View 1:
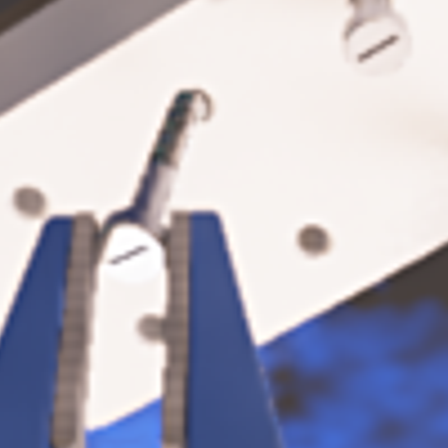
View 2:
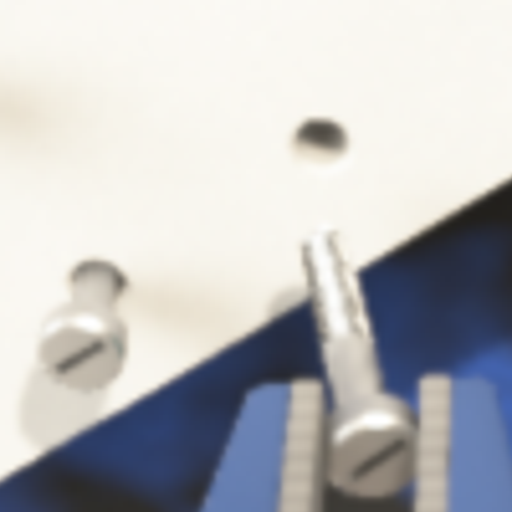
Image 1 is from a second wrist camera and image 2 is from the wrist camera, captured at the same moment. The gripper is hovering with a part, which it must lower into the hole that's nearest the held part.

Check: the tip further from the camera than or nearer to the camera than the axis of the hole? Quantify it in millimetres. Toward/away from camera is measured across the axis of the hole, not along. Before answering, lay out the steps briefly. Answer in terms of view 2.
View 2: tip at (323, 246), hole at (322, 146)
View 1: tip at (188, 101), hole at (192, 105)
Let g be the gap along the axis, d the offset away from view 2's camera, and s the offset to the right in view 2
s ≈ 0.8 mm
In view 2 it looks 6.2 mm out along the axis: 0.52 g + 0.85 d = 6.2
In view 1 it looks -0.3 mm out along the axis: 0.55 g - 0.83 d - 0.08 s = -0.3
Solving: g = 5.5 mm, d = 3.9 mm
Final answer: further, 3.9 mm
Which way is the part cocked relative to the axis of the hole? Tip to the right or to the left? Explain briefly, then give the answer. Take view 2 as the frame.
Tip at (323, 246)
20 mm back along its center line: (372, 444)
If it were straight, that would be at (301, 448)
The difference has a component of 70.0 px to the right
At about 18.28 px/mm, that's 70.0 / 18.28 = 3.8 mm
Its tail end leans asin(3.8 / 20) = 11° that way, so its tip points to the left
Final answer: left
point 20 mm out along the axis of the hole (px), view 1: (189, 245)
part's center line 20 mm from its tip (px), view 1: (132, 244)
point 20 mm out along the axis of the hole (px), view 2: (300, 332)
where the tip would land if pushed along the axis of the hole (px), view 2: (328, 199)
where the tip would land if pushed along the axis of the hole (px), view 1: (189, 67)
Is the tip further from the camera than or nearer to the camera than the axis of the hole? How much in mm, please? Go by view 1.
nearer, 4.0 mm
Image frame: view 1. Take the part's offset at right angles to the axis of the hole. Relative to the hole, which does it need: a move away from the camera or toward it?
away
